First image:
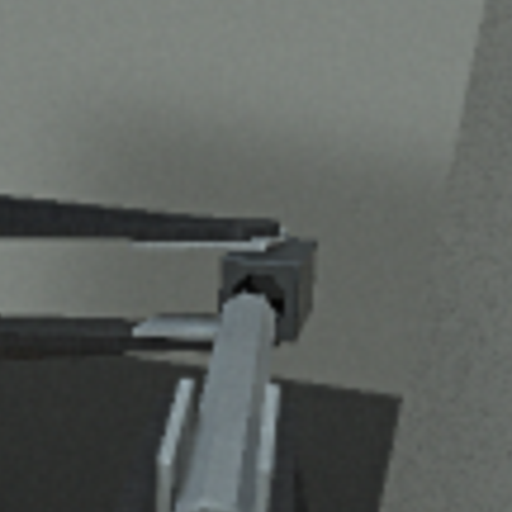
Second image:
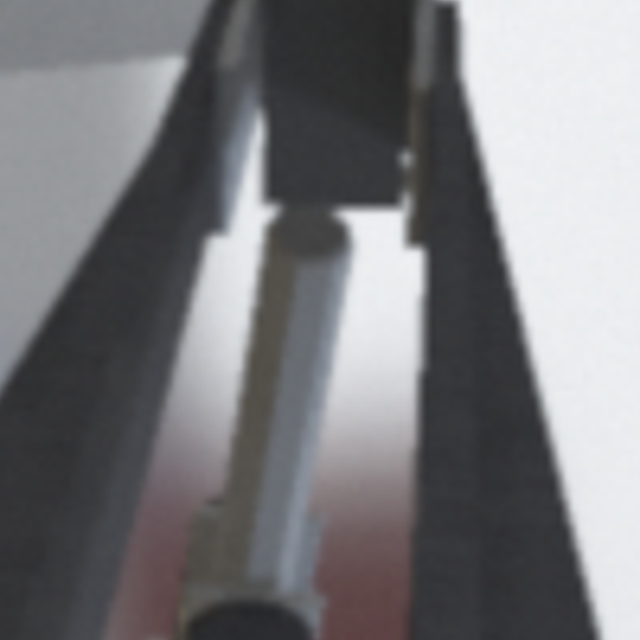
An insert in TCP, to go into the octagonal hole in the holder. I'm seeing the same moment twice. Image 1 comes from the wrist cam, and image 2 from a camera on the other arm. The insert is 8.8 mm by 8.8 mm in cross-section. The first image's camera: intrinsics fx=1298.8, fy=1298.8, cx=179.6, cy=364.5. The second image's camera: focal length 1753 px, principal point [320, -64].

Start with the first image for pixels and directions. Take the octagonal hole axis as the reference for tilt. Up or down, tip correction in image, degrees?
Down 5°

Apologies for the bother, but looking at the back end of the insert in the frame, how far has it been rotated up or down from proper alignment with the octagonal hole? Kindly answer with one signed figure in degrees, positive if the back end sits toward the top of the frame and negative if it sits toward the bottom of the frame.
-5°

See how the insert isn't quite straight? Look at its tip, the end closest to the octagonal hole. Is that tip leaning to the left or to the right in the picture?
Left

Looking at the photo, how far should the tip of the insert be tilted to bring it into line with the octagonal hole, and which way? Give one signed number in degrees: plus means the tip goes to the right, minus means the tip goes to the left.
6°

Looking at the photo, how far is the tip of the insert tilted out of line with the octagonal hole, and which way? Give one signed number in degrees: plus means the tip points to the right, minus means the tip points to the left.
-6°

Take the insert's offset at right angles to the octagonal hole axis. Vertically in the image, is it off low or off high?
Low
